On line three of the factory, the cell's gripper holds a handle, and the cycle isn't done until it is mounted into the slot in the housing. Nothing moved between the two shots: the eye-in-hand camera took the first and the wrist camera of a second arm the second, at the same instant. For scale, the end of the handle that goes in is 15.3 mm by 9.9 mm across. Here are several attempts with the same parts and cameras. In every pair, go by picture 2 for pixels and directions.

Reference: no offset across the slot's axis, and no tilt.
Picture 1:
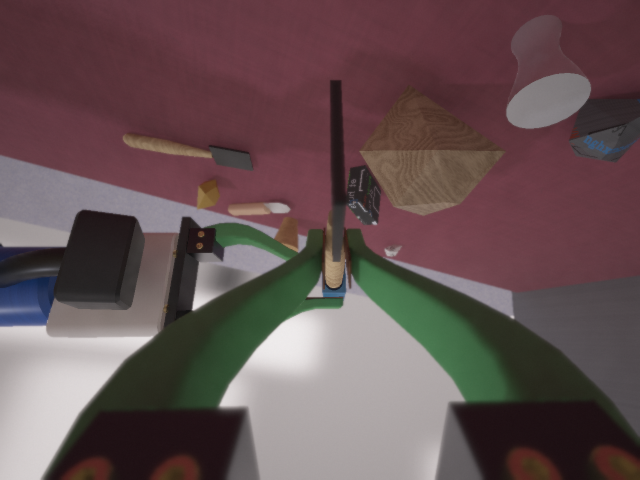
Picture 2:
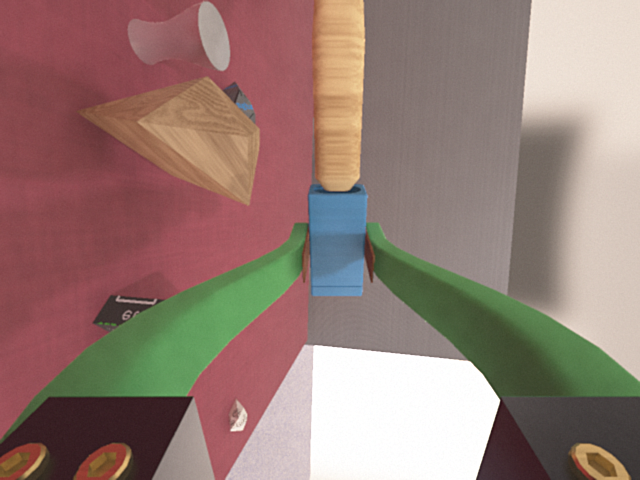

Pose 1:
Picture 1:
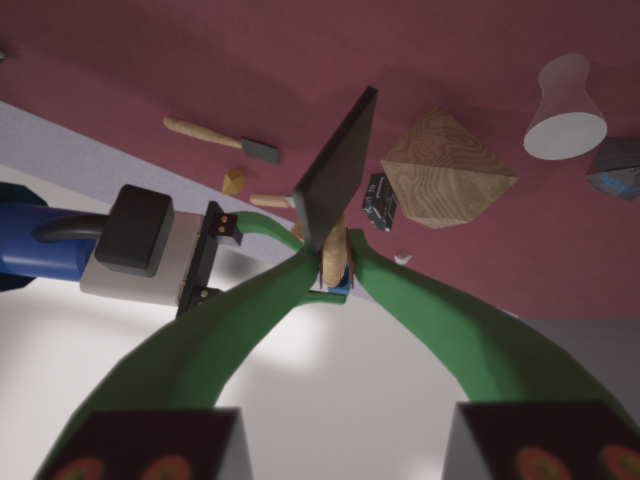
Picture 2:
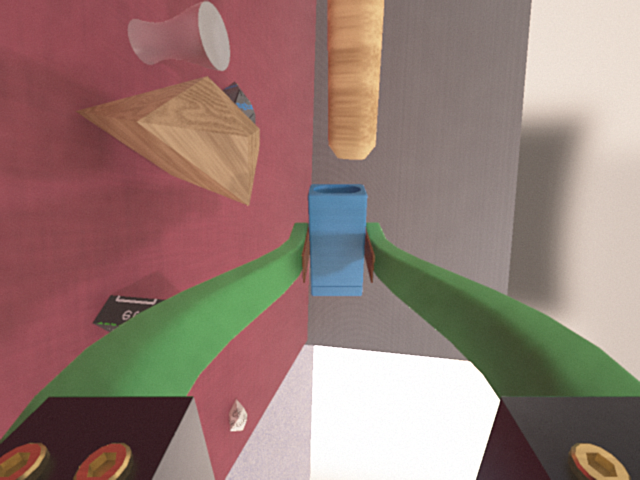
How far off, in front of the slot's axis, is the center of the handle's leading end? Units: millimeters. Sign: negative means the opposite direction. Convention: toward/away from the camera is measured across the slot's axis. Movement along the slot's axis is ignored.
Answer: 4
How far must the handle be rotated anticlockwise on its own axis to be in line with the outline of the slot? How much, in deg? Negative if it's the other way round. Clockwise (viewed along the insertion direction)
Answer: 24
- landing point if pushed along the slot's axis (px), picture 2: [350, 191]

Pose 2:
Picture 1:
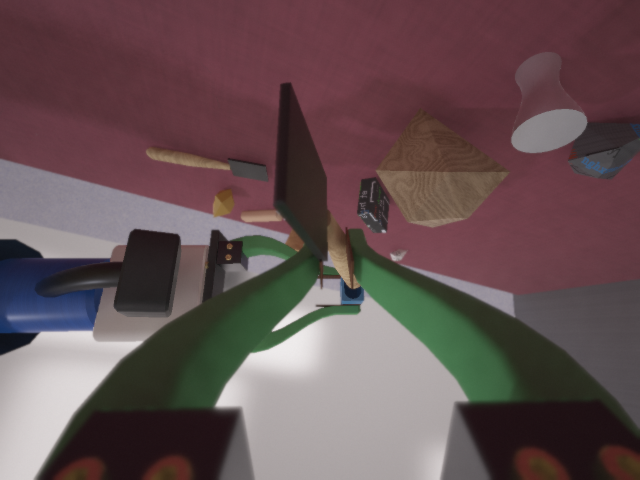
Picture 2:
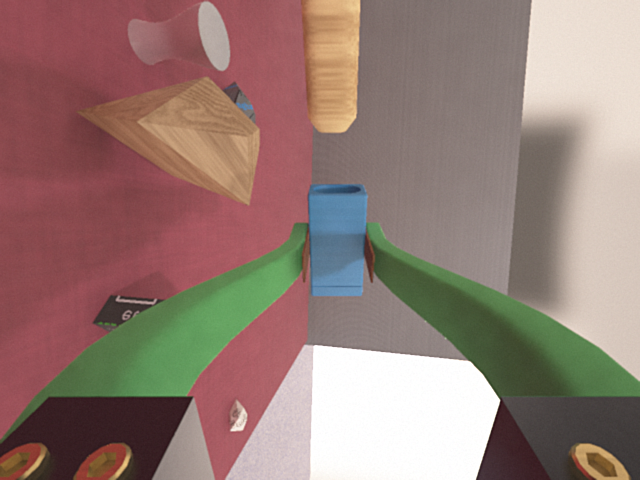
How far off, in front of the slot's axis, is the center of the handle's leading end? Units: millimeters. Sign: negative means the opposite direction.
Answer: 0
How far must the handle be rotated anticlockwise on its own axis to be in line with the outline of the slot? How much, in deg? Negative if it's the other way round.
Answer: 0
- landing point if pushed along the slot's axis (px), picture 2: [332, 189]

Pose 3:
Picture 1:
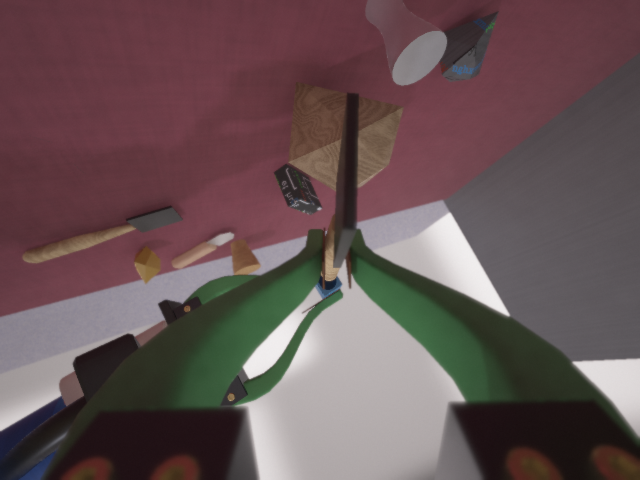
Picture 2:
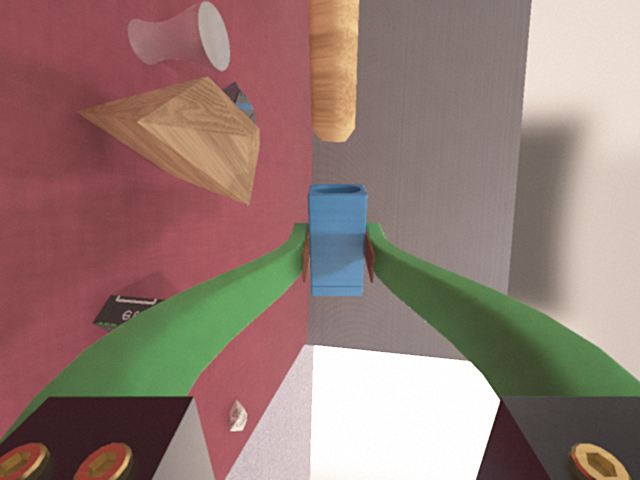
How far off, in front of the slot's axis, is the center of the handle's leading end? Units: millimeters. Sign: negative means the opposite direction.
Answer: -3
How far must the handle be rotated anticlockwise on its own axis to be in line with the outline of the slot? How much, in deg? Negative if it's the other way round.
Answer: 35
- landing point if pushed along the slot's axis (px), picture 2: [332, 186]
